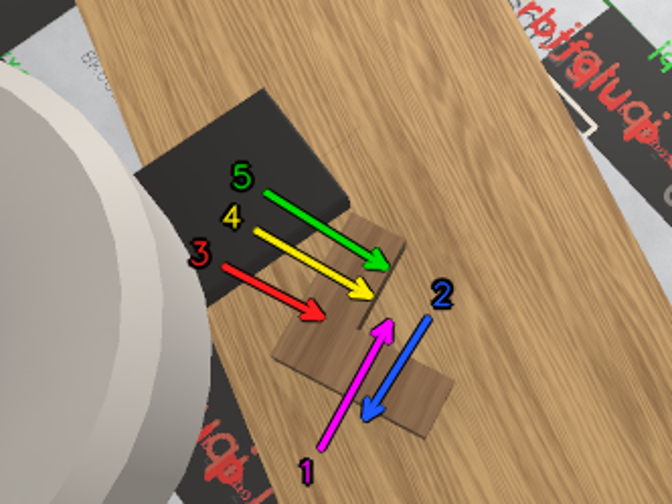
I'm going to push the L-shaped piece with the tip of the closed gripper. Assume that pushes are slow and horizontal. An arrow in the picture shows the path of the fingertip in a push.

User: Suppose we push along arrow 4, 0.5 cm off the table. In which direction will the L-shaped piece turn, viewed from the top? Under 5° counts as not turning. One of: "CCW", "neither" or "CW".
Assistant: CW
